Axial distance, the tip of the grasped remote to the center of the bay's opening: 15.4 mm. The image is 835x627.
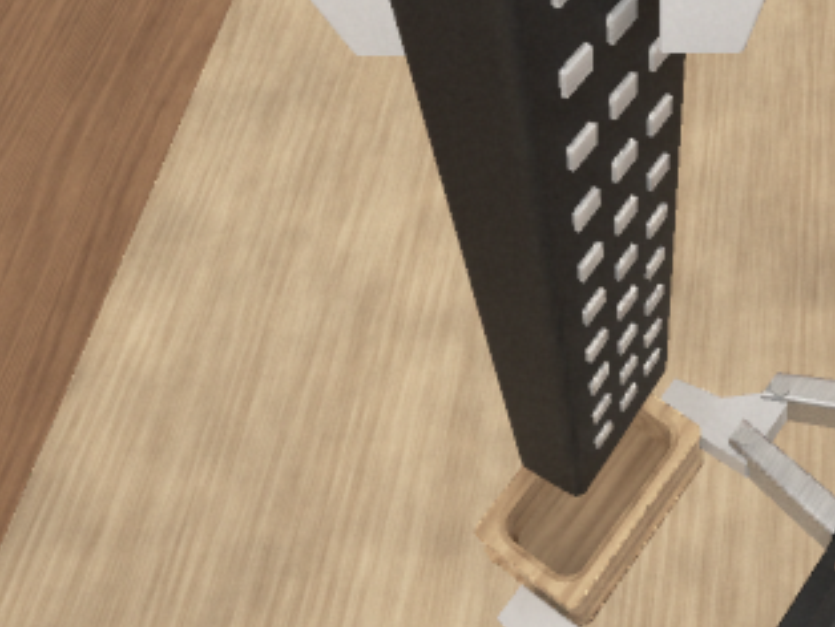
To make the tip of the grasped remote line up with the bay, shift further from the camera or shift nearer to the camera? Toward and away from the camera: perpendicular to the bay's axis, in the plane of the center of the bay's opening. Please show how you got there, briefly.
Leading end at [595, 413], bay at [589, 479]
Gap along the axis ≈ 15.4 mm
Pushed straight in, it lands at [600, 433]
Its miss has a component of 41.4 px further from the camera
Scale that way ≈ 4.35 px/mm
Offset = 41.4 / 4.35 = 9.5 mm
=> nearer
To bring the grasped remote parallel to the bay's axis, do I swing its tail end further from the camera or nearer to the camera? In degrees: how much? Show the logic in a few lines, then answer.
If it were straight, the grasped remote would be seen about 18° from end-on
It's seen about 24° from end-on
Its tail end leans 24 - 18 = 6° further from the camera, so its leading end points nearer to the camera
=> nearer, 6°
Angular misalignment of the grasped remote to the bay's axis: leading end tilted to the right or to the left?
left
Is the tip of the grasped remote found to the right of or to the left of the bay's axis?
right
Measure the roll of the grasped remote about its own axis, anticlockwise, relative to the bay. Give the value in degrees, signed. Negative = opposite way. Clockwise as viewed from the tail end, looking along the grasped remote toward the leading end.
5
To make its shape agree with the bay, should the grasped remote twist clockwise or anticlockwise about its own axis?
clockwise
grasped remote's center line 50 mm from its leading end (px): [584, 290]
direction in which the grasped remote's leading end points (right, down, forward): [0.00, 0.51, 0.86]
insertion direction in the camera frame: [0.03, 0.41, 0.91]
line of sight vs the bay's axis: 14°
